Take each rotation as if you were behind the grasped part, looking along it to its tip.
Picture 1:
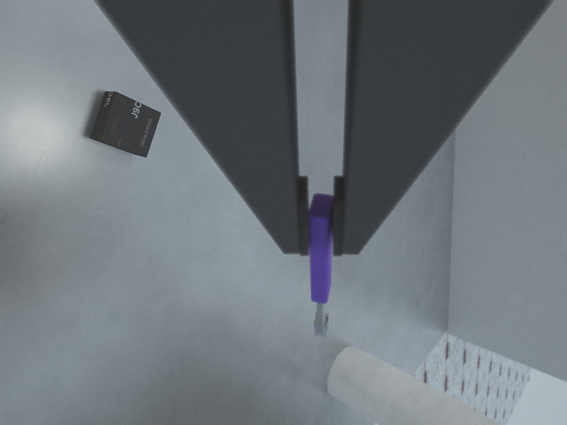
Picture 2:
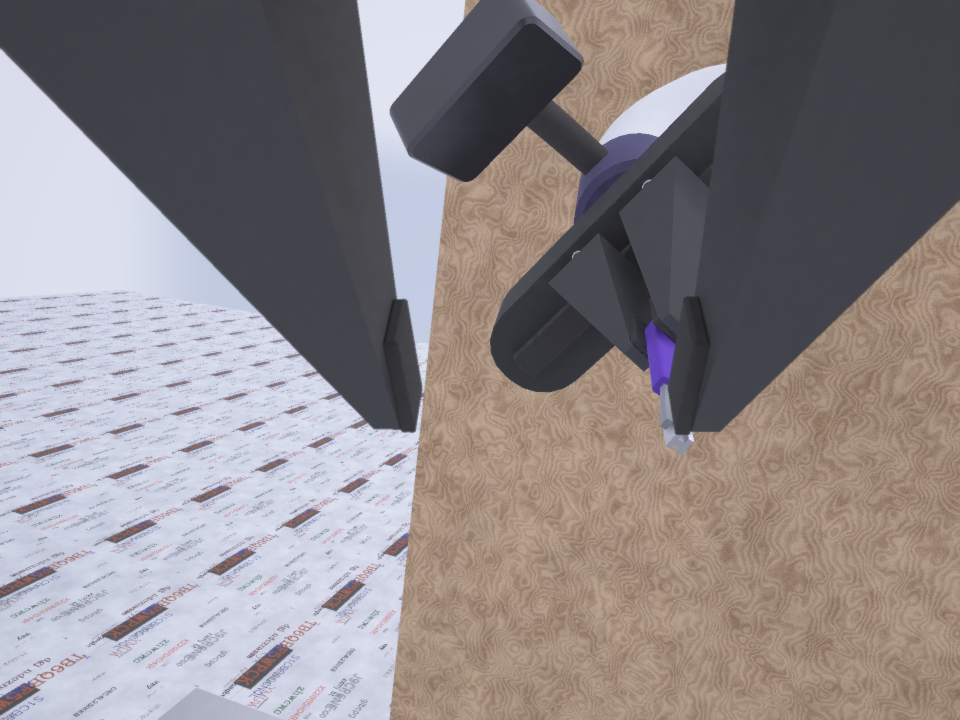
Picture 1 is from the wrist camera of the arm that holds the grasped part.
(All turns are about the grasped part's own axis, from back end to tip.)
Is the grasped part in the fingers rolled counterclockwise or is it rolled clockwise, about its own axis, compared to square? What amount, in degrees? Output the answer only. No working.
10° clockwise

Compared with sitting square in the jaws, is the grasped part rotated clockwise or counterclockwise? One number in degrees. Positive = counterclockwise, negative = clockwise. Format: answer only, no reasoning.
-10
